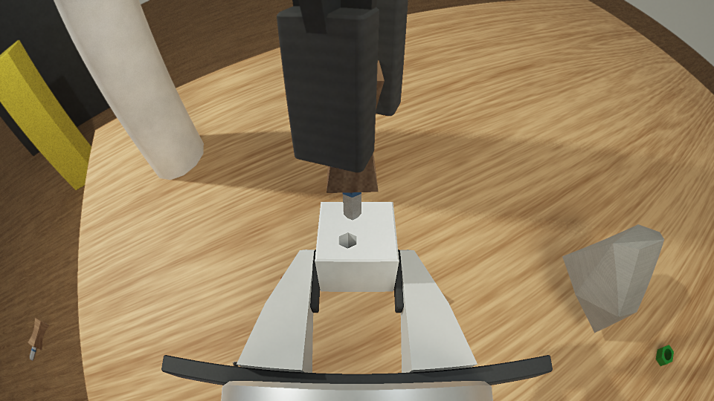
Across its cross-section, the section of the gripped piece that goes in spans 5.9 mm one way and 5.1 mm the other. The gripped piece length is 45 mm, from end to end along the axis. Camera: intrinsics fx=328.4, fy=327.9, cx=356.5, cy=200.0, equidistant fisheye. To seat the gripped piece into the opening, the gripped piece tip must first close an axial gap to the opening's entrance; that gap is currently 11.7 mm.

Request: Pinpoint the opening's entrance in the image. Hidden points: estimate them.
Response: (347, 240)
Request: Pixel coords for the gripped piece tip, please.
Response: (352, 215)
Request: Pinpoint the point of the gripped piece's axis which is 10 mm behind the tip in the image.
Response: (352, 190)
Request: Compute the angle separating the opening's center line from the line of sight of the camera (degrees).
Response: 38.0
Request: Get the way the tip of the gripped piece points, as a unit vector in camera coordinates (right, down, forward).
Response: [0.00, 0.72, 0.70]
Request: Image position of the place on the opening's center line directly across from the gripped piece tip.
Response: (346, 215)
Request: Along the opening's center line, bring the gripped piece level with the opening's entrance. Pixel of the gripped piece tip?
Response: (352, 240)
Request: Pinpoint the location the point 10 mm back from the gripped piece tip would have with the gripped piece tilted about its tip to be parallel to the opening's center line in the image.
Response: (352, 191)
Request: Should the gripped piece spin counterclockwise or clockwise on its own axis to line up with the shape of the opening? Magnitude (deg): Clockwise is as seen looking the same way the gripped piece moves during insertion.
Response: 1.9° clockwise
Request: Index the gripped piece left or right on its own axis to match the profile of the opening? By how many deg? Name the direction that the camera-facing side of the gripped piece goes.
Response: 1.9° left
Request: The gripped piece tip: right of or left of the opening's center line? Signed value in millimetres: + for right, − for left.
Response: 2
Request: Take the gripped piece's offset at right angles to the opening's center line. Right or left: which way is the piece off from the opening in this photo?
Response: It's off to the right.
